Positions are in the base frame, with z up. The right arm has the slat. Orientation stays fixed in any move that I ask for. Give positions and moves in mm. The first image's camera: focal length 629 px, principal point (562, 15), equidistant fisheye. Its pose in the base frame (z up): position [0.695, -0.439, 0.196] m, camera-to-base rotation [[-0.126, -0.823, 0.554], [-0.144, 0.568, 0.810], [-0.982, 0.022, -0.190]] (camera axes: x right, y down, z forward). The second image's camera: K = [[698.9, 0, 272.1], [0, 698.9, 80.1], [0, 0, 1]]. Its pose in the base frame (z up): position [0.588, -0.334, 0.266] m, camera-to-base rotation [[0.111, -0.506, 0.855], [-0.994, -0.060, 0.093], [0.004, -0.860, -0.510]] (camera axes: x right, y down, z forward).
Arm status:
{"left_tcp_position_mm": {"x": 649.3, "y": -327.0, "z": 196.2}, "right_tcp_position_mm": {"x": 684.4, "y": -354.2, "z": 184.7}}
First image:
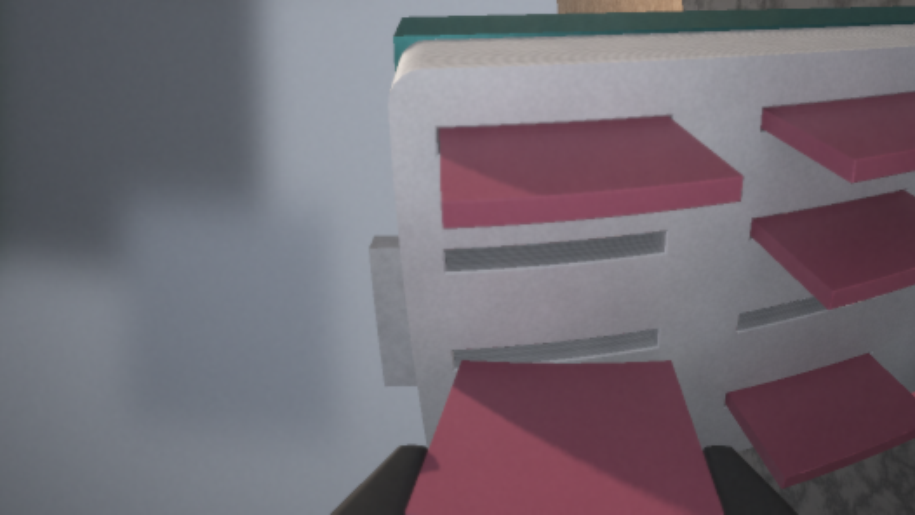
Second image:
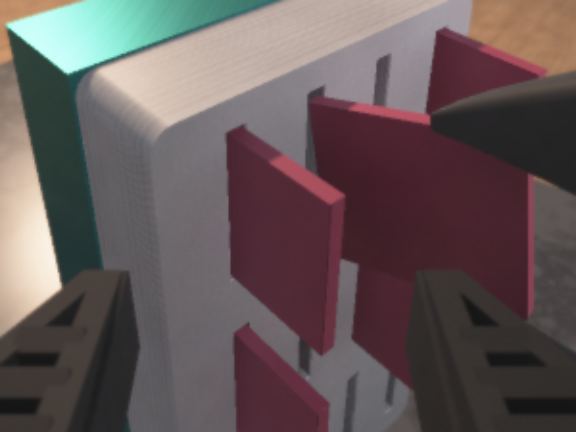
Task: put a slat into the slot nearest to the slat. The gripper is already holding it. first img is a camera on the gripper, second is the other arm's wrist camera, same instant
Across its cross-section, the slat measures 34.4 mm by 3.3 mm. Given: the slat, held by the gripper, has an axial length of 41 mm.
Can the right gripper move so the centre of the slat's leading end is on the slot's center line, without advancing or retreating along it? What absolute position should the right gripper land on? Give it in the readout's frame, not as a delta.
{"x": 685.4, "y": -355.1, "z": 185.2}
